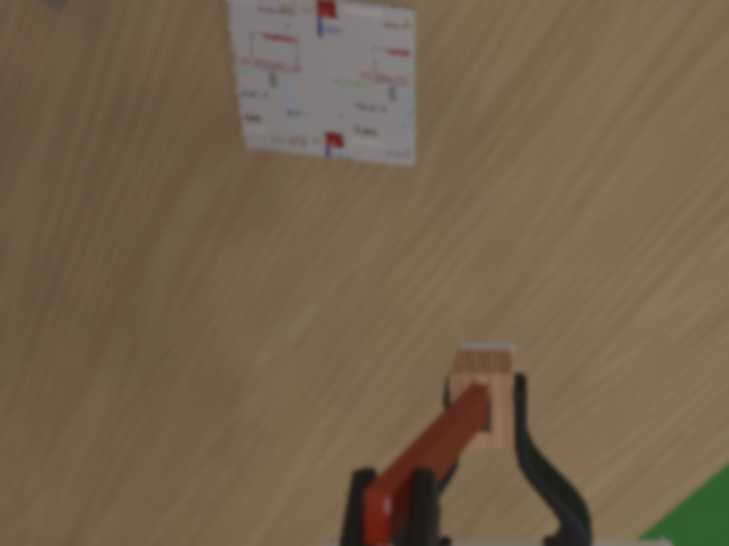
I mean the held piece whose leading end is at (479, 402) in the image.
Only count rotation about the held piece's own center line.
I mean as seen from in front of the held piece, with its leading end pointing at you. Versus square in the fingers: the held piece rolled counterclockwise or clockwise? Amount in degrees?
Counterclockwise, 8°
